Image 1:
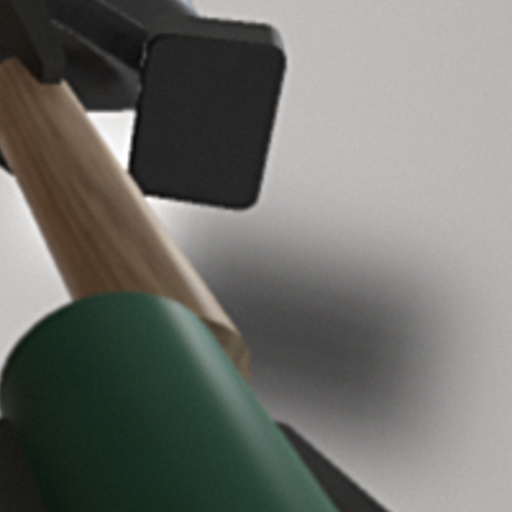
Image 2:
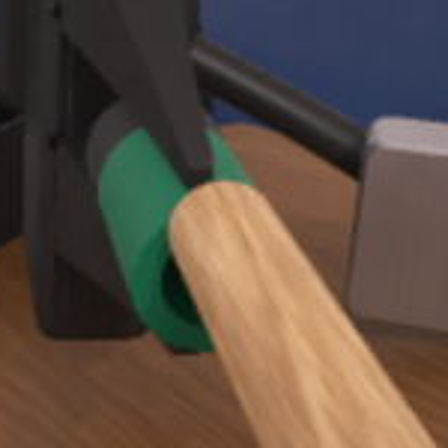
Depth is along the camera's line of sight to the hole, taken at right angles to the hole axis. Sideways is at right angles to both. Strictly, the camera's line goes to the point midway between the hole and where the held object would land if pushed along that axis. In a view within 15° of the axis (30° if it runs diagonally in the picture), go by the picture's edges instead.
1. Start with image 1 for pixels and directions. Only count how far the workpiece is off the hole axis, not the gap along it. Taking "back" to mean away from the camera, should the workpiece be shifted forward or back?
forward
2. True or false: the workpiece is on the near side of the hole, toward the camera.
False
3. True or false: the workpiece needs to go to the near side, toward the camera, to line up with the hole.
True
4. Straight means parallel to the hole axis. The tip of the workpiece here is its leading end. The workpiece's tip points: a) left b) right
a
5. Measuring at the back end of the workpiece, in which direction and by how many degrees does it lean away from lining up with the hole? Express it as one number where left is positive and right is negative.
-2°
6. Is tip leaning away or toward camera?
toward
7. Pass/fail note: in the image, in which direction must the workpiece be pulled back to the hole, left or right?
Left
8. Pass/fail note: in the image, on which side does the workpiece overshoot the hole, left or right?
Right
